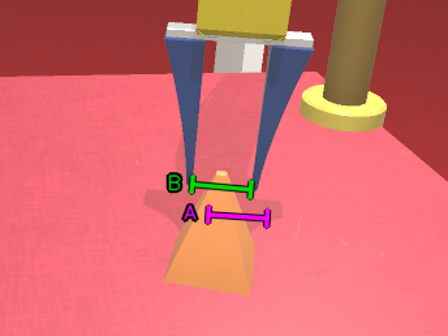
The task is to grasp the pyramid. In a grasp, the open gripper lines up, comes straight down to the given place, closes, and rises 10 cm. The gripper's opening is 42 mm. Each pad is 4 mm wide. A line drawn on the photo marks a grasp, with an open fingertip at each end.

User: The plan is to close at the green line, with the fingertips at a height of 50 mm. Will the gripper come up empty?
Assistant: Yes.
